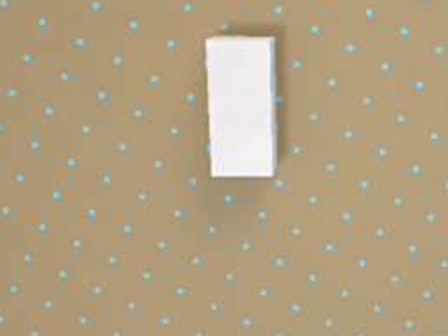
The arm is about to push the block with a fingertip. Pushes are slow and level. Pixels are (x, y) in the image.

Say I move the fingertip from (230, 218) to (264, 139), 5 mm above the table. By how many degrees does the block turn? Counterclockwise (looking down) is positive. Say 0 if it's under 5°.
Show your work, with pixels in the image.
In the image, it goes mostly up.
The center of mass is at (243, 106).
The push's line passes right of the center of mass.
Pushing up, right of the center of mass, turns it counterclockwise.
Answer: 11
